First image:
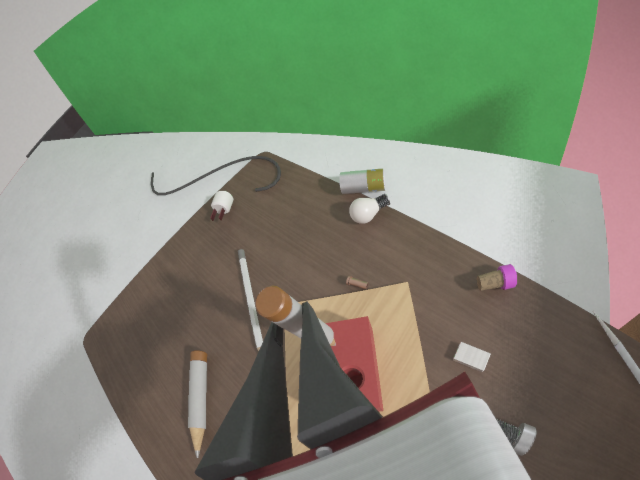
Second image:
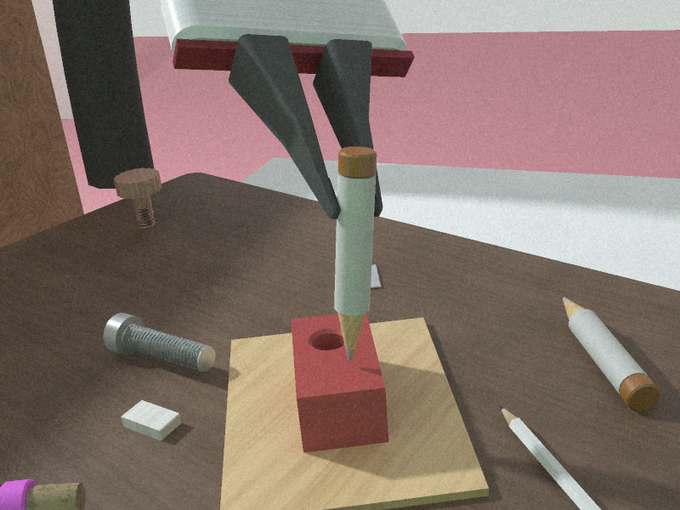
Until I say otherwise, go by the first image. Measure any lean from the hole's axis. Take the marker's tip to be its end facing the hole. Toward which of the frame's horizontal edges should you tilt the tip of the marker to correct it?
Toward the bottom edge
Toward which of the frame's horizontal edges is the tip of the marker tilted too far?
Toward the top edge
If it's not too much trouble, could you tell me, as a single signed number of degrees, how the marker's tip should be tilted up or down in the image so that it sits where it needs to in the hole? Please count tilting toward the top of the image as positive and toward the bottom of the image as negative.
-4°
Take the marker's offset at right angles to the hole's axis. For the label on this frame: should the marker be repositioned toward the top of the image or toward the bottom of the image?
Bottom
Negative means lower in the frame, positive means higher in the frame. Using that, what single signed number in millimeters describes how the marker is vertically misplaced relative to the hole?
+27.3 mm
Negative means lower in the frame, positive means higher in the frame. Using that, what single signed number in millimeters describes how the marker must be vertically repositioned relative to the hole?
-27.3 mm
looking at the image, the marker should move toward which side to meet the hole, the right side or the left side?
the right side
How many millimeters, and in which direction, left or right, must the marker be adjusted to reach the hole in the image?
11.0 mm, right
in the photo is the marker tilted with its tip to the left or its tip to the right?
right
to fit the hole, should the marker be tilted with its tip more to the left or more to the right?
left
